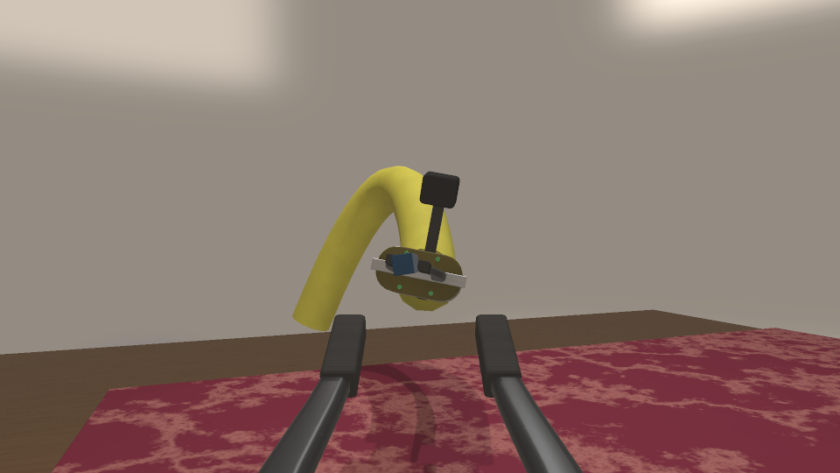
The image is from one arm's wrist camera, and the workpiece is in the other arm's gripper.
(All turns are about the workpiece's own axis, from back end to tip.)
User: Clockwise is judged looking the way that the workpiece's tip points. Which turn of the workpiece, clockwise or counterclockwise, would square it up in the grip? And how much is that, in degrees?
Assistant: counterclockwise, 19.5°
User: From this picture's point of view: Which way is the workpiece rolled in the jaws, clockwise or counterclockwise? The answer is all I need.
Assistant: counterclockwise
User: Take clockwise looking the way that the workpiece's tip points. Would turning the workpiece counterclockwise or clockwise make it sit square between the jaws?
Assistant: counterclockwise
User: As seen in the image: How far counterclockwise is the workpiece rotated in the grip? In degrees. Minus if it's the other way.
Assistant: +19.5
